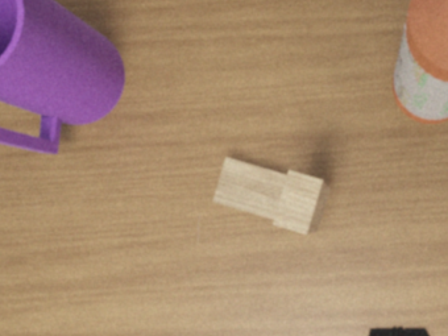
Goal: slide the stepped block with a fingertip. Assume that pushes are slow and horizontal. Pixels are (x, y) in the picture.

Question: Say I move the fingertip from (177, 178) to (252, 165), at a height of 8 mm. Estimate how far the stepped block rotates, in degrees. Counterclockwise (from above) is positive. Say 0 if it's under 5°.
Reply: -16
